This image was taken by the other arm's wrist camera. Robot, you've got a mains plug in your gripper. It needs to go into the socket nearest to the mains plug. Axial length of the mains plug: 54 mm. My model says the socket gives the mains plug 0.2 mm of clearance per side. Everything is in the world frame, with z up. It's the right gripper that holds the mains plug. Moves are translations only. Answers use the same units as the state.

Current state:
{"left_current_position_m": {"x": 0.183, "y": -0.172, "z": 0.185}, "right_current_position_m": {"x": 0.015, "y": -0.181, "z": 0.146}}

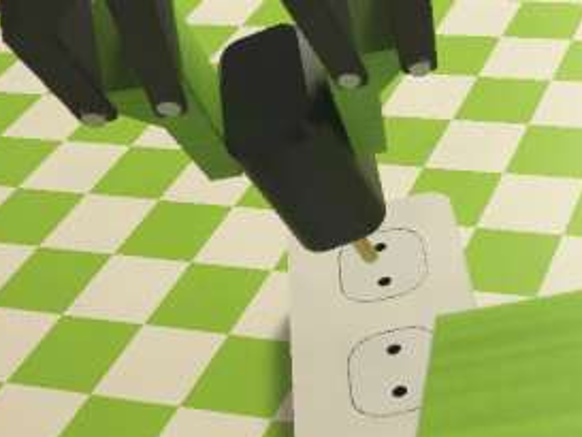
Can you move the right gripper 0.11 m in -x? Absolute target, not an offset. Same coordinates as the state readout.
{"x": -0.095, "y": -0.181, "z": 0.146}

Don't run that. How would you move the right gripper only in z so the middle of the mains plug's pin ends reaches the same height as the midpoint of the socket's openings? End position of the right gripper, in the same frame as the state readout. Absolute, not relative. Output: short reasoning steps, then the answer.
Now at {"x": 0.015, "y": -0.181, "z": 0.146}
Move by {"x": 0.000, "y": 0.000, "z": -0.040}
x: 0.015 + 0.000 = 0.015
y: -0.181 + 0.000 = -0.181
z: 0.146 - 0.040 = 0.106
So: {"x": 0.015, "y": -0.181, "z": 0.106}
